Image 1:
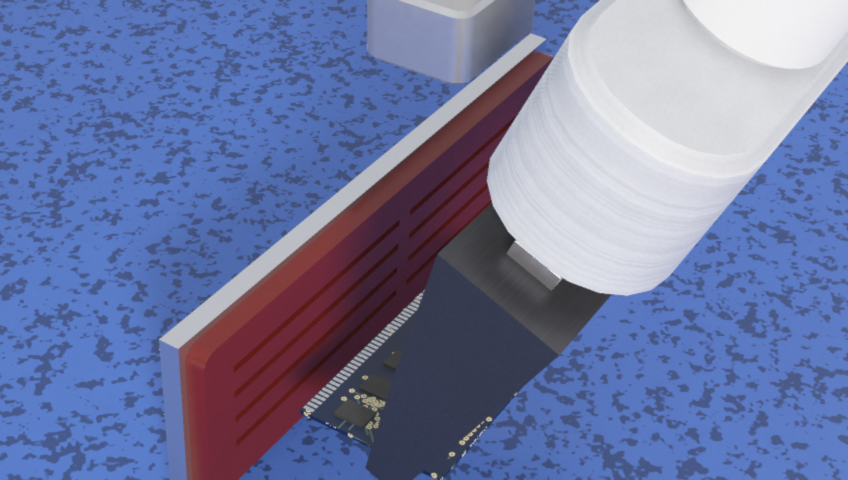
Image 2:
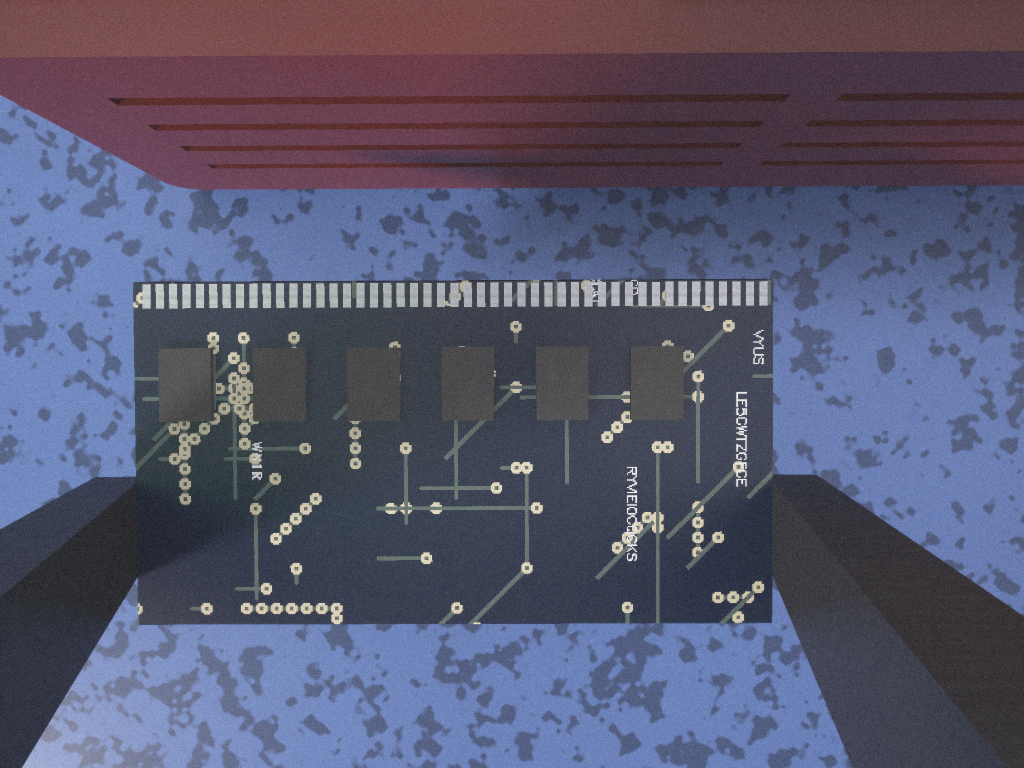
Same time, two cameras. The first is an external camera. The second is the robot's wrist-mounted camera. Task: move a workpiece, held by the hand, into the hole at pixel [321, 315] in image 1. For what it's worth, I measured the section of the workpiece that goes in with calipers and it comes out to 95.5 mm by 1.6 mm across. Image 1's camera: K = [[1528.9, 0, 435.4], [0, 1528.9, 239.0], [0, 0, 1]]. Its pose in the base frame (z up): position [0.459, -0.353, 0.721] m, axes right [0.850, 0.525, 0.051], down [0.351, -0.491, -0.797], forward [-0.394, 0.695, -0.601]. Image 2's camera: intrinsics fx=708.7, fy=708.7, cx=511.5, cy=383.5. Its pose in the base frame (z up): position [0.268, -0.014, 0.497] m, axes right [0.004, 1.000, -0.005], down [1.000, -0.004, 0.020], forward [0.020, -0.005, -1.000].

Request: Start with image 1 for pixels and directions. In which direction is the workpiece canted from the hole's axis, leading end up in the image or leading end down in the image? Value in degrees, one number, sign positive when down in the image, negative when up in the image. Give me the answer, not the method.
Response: 0
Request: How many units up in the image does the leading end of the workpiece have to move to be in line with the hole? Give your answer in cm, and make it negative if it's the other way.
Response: -0.4
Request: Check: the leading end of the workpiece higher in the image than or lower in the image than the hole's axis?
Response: Higher
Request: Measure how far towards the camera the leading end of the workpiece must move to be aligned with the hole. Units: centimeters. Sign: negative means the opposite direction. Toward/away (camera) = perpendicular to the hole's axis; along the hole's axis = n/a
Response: -0.4
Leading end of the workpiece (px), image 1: (383, 329)
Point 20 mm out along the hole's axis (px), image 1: (370, 338)
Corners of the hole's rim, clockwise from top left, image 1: (236, 389), (396, 244), (396, 251), (237, 396)
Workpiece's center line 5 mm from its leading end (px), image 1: (396, 335)
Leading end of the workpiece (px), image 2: (452, 280)
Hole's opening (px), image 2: (455, 125)
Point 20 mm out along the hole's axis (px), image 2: (456, 252)
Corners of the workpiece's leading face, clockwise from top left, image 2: (149, 281), (756, 278), (753, 279), (154, 282)
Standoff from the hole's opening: 2.5 cm
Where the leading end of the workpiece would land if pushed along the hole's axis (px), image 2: (451, 111)
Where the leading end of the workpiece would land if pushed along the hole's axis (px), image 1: (321, 302)
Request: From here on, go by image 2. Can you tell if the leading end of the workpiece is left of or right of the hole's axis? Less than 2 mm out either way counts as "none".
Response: none
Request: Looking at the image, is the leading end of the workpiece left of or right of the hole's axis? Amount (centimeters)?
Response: 0.1 cm left
